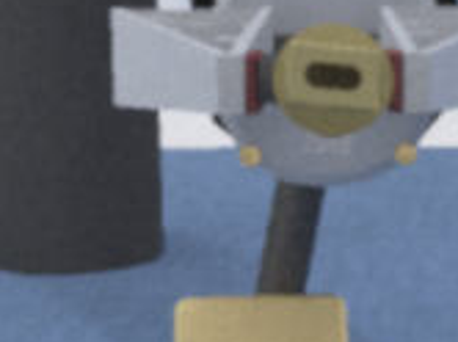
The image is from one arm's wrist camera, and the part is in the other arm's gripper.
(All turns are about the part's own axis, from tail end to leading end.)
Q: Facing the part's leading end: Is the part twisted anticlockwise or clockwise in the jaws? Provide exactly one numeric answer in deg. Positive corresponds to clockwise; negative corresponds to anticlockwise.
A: 6
